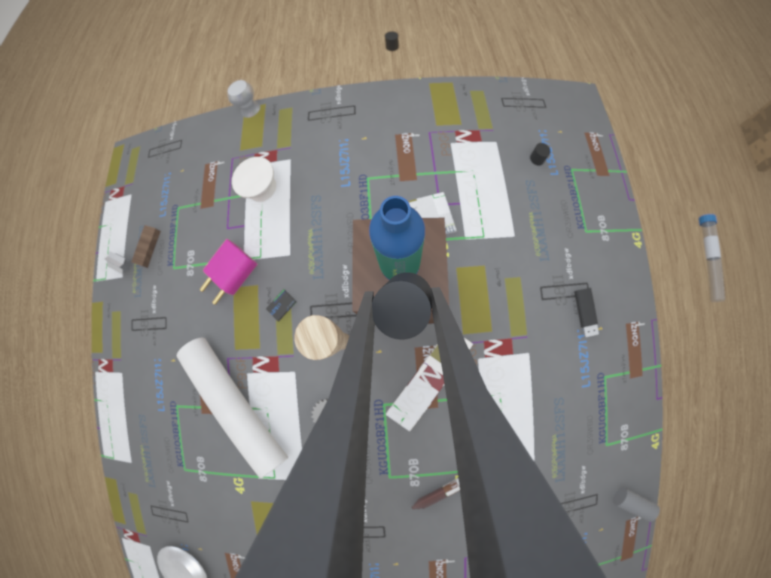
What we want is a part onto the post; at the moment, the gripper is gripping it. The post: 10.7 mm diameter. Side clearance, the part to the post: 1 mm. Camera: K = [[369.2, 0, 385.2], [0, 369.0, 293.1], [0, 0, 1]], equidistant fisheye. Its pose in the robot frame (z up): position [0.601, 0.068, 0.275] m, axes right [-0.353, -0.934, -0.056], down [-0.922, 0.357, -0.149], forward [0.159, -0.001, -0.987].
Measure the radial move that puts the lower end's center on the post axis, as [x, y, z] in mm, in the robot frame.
[29.9, -7.3, 0.0]
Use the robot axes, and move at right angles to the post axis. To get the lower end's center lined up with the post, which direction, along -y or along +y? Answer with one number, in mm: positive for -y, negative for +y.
7
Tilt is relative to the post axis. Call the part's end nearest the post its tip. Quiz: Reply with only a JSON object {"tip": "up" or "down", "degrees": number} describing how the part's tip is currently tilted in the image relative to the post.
{"tip": "up", "degrees": 19}
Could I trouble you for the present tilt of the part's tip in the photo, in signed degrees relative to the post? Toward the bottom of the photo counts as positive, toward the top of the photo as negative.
-19°
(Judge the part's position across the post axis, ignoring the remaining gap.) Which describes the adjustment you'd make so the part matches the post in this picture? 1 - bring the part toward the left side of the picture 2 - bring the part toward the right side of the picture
1
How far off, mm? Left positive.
-4 mm
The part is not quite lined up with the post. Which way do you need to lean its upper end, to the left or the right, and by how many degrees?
To the right, 6°
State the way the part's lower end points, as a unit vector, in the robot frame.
[0.26, -0.20, -0.94]
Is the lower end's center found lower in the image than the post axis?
yes
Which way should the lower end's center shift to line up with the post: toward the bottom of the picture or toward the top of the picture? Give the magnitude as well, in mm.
up, 31 mm
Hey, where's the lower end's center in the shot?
(407, 297)
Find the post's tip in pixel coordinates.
(395, 209)
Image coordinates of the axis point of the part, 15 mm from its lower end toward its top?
(402, 307)
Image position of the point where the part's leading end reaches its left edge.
(382, 296)
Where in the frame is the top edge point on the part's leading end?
(406, 272)
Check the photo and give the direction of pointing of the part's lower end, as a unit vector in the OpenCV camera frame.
[0.15, -0.18, 0.97]
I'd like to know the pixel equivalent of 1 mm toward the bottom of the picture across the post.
2.7
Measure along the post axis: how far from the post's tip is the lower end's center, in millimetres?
4 mm
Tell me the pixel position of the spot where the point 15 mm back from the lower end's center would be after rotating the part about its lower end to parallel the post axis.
(407, 289)
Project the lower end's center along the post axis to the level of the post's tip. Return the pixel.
(407, 298)
